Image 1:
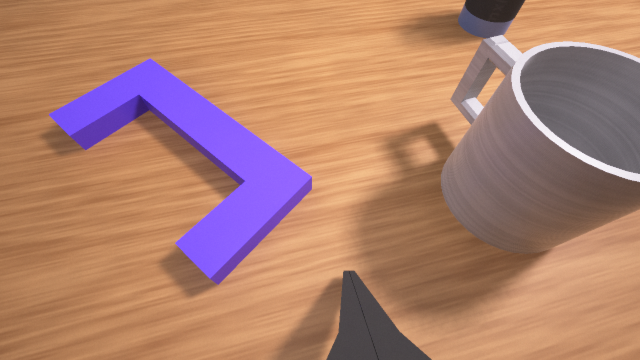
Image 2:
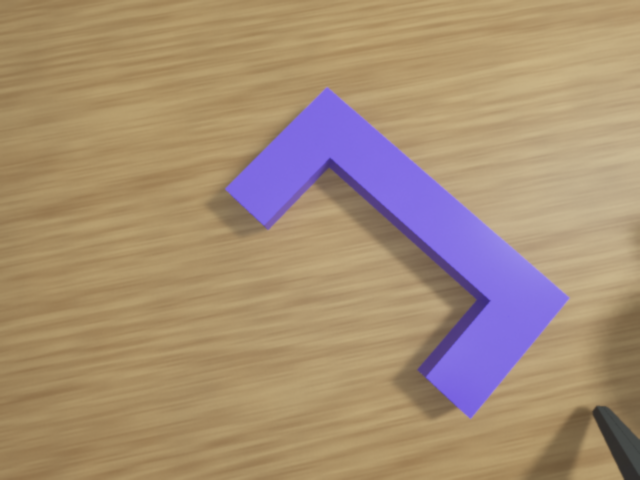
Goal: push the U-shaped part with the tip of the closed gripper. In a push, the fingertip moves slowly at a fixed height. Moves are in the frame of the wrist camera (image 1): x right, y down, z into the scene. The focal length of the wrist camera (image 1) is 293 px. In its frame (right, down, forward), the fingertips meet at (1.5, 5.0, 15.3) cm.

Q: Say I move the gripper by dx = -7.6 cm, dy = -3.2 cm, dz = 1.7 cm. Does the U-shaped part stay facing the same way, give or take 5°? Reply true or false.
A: false
